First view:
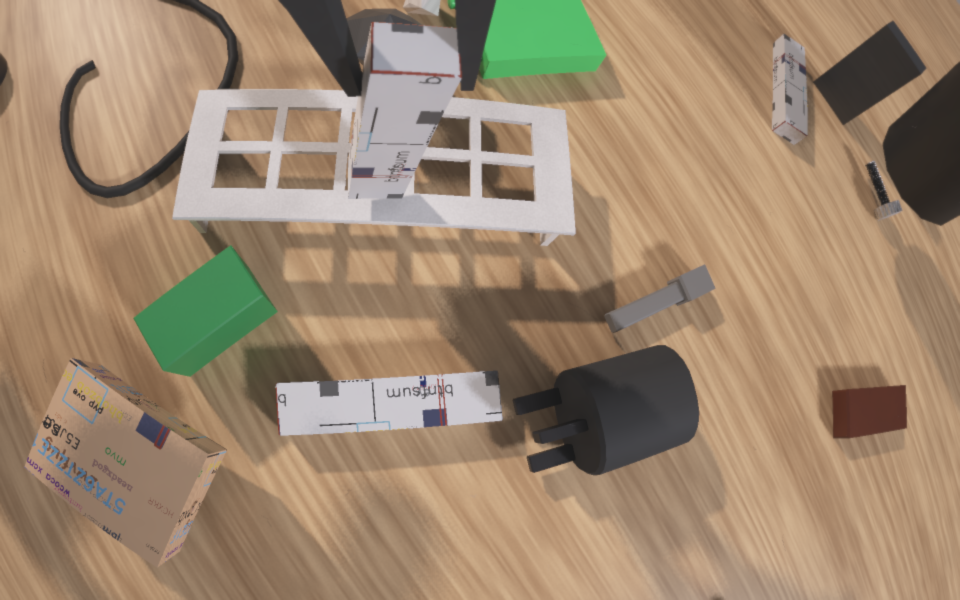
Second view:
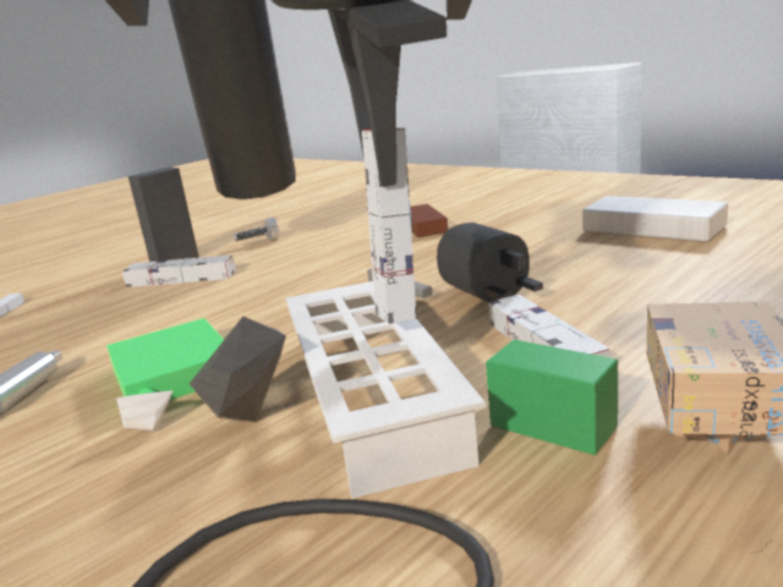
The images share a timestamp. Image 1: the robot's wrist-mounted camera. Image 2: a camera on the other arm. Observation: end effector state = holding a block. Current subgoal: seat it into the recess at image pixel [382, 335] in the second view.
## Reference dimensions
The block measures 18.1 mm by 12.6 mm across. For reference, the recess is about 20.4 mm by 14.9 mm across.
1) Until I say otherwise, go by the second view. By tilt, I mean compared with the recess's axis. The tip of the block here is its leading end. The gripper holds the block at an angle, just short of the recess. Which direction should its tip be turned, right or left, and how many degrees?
Right, 3 degrees
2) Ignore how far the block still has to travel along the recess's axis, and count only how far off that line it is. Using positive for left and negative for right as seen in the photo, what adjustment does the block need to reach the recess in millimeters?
+6.6 mm
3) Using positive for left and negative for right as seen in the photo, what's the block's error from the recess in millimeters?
-6.6 mm
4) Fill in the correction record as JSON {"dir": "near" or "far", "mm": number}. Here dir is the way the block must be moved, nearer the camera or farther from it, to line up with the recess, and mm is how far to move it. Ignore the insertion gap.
{"dir": "near", "mm": 1.6}
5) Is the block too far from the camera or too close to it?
Too far from the camera, by 1.6 mm.
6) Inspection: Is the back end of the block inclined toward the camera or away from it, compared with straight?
The back end is inclined 6° away from the camera.
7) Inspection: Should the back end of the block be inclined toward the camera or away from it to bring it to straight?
The back end should be inclined 6° toward the camera.
